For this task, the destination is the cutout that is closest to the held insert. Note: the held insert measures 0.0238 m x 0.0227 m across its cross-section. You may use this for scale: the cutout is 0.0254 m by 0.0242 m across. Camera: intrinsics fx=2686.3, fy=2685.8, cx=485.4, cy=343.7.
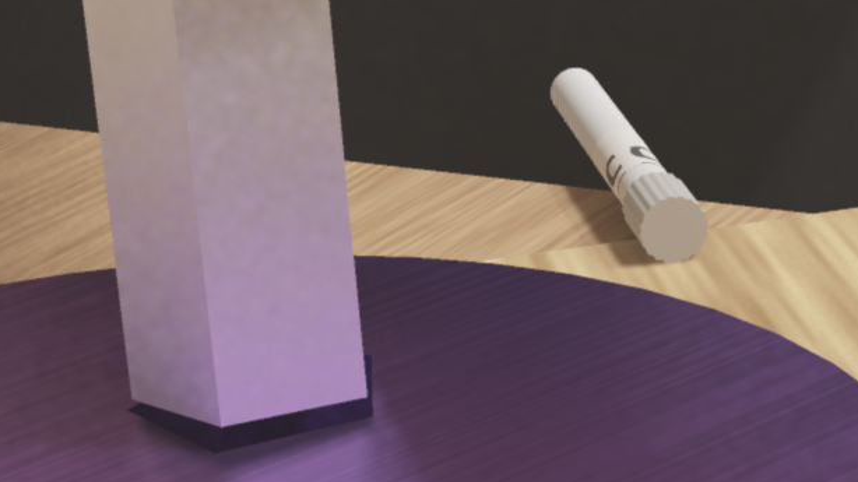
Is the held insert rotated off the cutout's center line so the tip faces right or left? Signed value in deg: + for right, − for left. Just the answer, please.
-1

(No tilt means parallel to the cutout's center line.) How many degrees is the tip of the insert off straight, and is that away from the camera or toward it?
6°, toward the camera

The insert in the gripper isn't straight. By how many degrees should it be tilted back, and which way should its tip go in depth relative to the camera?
6°, tip away from the camera

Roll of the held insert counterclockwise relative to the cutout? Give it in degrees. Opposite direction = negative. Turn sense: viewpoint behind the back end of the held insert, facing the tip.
3

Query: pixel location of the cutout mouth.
(262, 396)

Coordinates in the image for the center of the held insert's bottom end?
(260, 385)

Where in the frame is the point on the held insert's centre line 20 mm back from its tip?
(238, 187)

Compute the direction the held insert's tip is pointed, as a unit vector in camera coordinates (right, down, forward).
[0.08, 0.96, 0.28]

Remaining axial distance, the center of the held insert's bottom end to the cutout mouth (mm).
1 mm

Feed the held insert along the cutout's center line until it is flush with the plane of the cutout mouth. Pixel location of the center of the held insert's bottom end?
(261, 397)

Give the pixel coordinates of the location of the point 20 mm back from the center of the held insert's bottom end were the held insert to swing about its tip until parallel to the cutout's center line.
(234, 193)
